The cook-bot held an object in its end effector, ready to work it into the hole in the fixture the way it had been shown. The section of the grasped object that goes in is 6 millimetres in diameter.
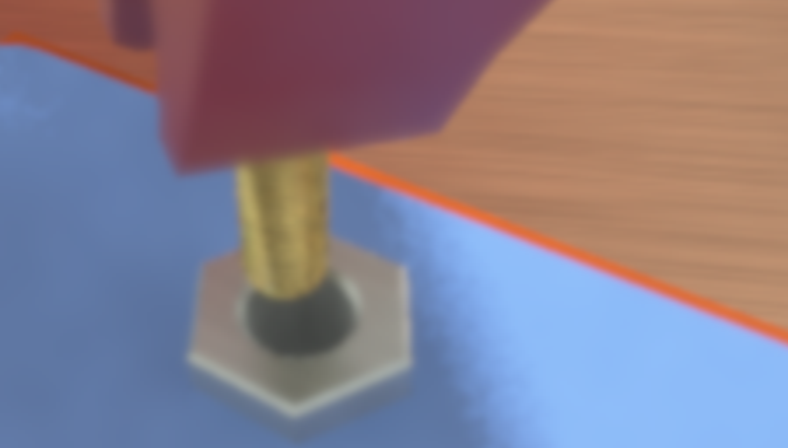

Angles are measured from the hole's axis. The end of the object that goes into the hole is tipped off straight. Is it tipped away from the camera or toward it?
away
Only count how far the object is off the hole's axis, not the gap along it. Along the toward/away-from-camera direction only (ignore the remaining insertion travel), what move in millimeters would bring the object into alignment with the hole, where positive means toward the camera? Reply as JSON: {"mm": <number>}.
{"mm": 2.2}
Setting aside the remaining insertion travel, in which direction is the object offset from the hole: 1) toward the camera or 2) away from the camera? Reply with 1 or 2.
2
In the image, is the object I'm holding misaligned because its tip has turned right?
No
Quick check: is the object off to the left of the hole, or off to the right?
It's off to the left.
